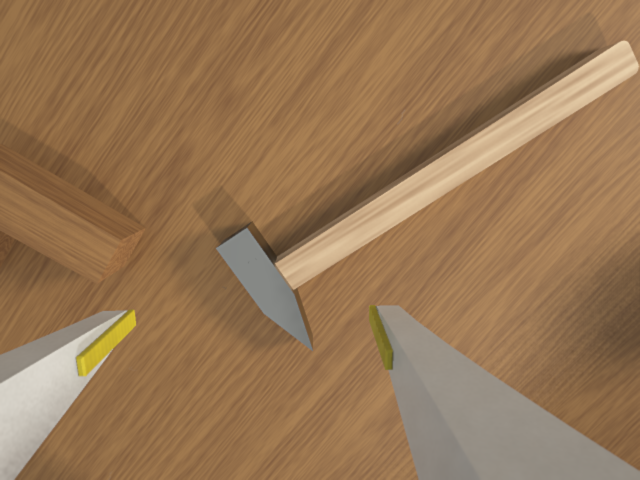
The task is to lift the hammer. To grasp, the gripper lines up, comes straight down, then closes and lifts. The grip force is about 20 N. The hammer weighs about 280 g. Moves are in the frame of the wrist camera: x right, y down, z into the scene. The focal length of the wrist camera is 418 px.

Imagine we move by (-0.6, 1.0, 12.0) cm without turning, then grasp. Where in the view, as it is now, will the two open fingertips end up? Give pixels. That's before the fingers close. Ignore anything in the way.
(213, 296) and (335, 294)

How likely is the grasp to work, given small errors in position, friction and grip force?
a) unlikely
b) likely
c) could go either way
b

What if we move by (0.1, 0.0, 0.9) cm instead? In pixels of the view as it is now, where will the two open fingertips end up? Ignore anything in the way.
(149, 312) and (367, 308)

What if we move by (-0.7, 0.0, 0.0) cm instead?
(112, 317) and (345, 312)
